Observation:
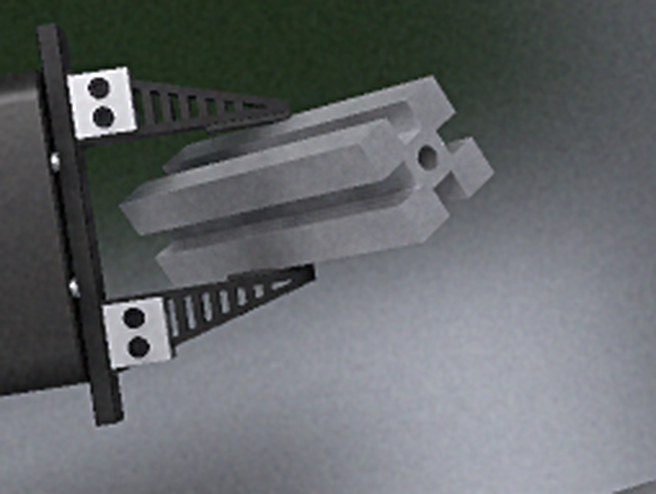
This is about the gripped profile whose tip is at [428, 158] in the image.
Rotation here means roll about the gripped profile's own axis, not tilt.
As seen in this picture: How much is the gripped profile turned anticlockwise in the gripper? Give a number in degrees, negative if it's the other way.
29.9
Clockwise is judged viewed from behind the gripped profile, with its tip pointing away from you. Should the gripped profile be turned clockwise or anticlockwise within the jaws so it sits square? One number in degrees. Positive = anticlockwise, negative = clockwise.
29.9
